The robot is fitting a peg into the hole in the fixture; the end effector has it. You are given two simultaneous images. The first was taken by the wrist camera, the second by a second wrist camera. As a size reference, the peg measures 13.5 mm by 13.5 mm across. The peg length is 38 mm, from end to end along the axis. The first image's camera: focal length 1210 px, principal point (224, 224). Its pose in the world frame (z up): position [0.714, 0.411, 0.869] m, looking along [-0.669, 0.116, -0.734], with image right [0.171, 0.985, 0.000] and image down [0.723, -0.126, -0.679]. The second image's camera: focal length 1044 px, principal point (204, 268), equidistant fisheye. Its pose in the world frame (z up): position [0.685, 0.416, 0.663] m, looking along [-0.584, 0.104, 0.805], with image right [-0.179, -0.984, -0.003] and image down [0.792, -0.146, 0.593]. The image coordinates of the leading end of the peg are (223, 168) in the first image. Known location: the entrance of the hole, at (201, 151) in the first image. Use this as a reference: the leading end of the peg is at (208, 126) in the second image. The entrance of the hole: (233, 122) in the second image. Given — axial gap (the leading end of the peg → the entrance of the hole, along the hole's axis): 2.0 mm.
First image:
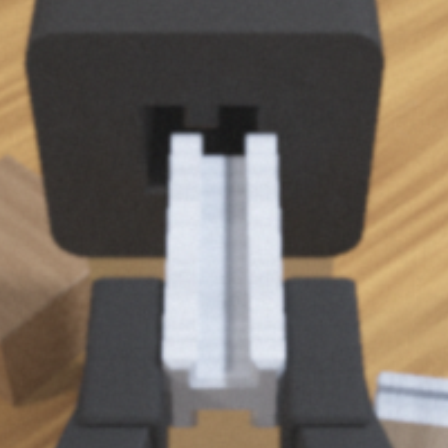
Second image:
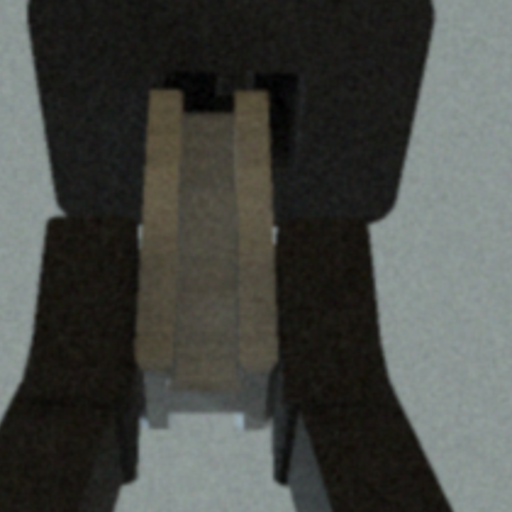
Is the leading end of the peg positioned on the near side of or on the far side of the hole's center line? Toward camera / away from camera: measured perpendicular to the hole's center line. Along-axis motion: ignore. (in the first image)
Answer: far side
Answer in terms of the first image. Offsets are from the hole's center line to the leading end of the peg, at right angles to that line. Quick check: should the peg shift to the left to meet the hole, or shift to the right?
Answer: It should shift to the left.
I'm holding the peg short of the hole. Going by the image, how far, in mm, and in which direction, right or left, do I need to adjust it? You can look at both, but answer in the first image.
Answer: 3 mm, left
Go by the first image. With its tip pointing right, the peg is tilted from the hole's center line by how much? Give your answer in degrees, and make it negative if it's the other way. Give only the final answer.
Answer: 0.0
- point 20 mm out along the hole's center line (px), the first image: (199, 261)
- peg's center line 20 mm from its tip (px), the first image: (223, 280)
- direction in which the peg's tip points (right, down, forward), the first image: [0.00, -0.73, 0.68]
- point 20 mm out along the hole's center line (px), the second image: (234, 251)
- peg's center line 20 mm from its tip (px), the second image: (207, 259)
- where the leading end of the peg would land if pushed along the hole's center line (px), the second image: (208, 114)
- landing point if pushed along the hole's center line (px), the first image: (223, 157)
